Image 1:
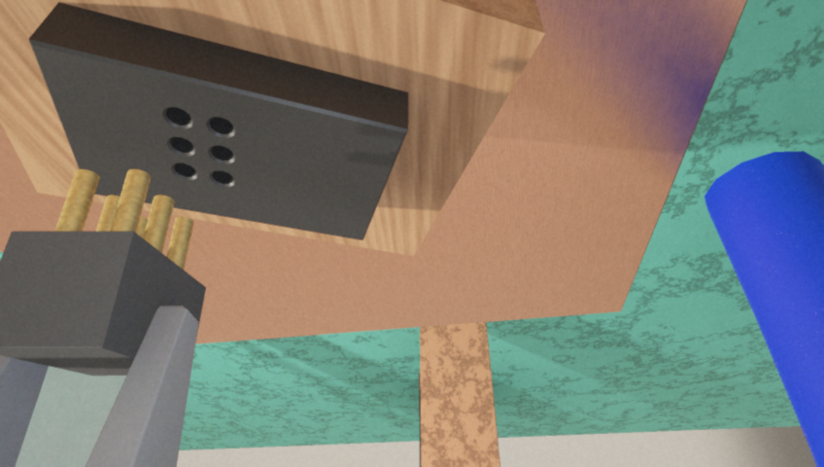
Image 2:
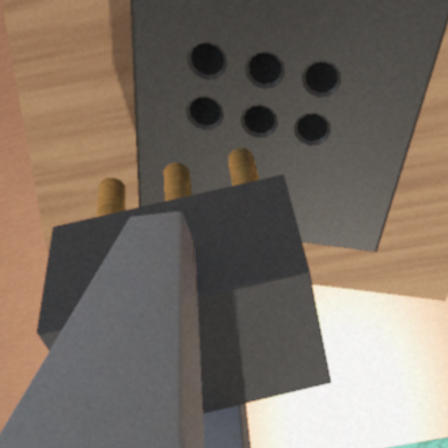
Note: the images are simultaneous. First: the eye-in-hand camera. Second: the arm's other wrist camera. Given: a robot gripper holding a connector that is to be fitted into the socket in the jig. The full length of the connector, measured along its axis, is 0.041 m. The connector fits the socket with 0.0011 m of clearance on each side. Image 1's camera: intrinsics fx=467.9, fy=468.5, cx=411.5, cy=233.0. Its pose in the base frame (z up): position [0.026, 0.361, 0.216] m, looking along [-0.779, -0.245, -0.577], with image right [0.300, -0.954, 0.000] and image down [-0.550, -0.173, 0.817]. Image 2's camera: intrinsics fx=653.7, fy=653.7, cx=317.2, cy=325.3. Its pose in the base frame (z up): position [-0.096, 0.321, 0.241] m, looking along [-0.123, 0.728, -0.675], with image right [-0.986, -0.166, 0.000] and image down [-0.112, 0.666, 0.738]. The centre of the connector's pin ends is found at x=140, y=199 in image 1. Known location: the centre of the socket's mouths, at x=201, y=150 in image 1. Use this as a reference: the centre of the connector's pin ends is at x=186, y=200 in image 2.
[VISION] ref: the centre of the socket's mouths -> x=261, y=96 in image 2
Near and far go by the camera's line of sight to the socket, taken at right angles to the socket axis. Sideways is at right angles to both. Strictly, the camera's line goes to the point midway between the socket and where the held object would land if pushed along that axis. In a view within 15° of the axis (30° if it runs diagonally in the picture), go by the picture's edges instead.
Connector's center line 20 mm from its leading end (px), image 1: x=120, y=273
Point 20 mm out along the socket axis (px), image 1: x=184, y=199
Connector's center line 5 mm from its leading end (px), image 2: x=187, y=216
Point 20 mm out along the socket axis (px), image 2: x=256, y=147
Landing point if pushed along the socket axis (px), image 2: x=205, y=115
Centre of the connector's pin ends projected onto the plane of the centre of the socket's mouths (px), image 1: x=175, y=118
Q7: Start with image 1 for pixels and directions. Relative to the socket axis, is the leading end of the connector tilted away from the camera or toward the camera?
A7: Toward
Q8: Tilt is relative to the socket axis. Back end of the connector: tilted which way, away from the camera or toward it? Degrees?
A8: Away from the camera, 9°
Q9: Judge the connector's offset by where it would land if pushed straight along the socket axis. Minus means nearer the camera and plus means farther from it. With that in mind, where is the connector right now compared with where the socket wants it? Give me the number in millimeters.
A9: -9 mm
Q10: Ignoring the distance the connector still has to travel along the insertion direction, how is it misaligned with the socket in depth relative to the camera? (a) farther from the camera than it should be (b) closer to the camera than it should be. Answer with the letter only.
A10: b
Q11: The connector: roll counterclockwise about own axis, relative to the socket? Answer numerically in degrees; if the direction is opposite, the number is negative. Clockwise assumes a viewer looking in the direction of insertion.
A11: 17
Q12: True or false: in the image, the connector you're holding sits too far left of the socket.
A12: True
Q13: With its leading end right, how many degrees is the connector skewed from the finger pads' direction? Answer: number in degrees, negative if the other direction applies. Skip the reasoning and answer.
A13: 0
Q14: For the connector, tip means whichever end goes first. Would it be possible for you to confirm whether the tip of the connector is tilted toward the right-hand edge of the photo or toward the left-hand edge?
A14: It is tilted toward the left-hand edge.
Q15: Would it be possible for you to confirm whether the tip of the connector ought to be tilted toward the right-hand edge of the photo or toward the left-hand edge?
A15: It ought to be tilted toward the right-hand edge.
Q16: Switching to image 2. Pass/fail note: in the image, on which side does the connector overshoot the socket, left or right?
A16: Left
